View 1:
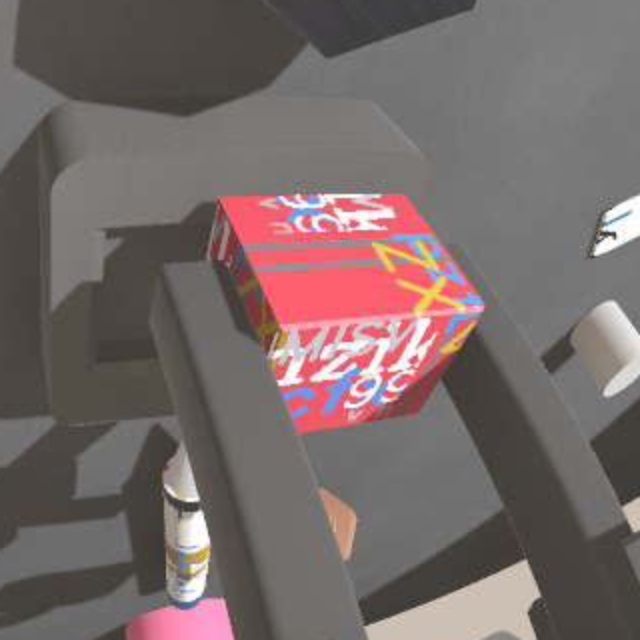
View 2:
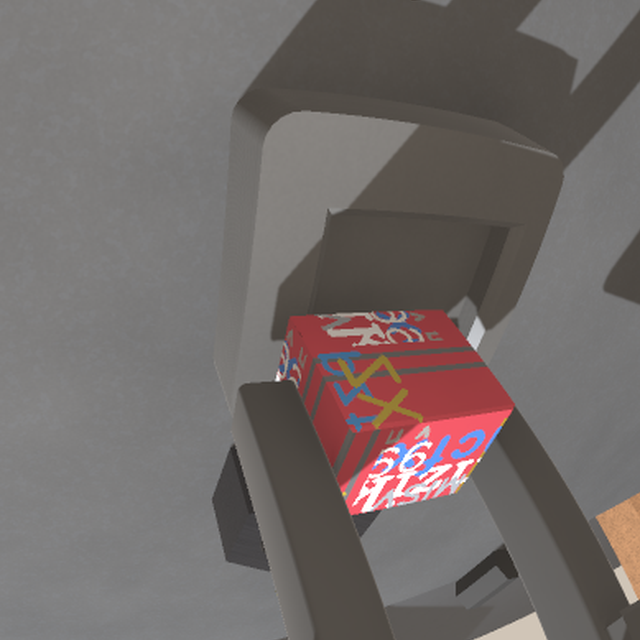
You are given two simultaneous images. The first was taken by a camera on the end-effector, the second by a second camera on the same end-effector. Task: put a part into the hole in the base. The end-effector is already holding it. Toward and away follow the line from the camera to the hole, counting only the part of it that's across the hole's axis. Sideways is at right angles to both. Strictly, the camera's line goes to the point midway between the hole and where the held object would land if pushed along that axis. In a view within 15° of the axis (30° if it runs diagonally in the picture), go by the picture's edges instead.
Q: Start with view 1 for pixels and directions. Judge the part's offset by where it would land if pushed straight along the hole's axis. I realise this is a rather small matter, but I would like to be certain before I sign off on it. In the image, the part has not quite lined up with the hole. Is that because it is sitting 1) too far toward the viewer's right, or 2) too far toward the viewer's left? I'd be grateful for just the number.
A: 1

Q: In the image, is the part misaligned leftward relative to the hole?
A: No

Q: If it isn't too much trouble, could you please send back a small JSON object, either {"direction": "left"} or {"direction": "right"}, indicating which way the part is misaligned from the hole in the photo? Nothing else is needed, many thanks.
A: {"direction": "right"}

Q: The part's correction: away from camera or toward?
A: Away from the camera.
